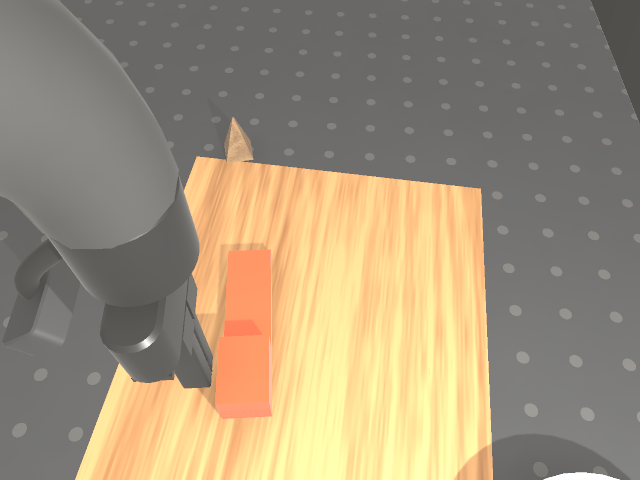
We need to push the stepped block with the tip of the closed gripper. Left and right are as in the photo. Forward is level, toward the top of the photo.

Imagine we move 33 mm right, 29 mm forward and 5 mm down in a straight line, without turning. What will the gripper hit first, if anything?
The stepped block
